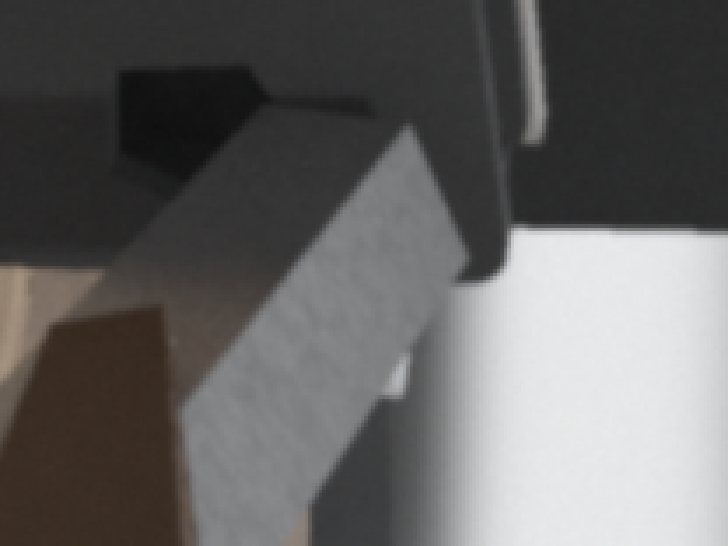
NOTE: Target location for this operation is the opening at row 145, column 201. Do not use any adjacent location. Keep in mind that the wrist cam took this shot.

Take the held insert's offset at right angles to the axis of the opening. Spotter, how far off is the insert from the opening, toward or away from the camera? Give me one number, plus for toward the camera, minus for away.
+5 mm

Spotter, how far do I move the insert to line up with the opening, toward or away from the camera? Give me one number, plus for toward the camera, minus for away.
-5 mm

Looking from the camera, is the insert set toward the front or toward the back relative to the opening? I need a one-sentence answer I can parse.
It is set toward the front.

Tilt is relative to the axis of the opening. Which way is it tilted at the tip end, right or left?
right

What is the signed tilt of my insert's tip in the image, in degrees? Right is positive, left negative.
17°

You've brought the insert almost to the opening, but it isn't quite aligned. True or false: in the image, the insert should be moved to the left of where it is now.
True

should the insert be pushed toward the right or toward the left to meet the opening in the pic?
toward the left

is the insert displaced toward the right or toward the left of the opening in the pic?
toward the right

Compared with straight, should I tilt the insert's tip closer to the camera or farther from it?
Closer to the camera.

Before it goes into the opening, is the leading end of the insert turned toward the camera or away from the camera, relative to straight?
away

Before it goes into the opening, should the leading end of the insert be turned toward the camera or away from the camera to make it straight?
toward
